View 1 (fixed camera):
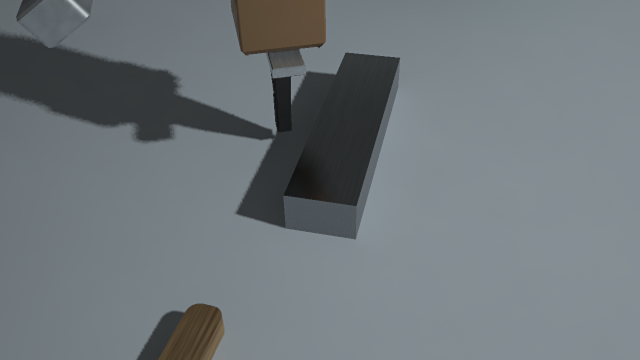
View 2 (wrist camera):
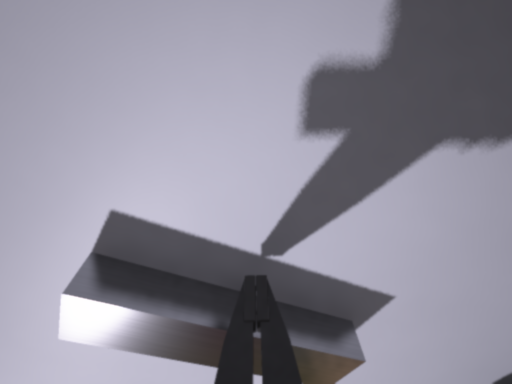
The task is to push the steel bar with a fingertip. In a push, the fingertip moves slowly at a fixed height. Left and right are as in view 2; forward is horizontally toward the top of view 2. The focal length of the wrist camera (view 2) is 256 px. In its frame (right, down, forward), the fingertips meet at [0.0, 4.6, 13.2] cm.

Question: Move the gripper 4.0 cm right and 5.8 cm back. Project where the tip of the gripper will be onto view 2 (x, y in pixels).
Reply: [318, 338]

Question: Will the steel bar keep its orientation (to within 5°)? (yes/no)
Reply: no

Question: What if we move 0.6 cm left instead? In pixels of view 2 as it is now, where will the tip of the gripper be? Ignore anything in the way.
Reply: [244, 280]

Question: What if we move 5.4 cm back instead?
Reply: [255, 336]

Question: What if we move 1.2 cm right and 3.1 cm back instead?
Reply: [277, 314]

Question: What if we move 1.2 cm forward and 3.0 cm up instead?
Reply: [257, 326]
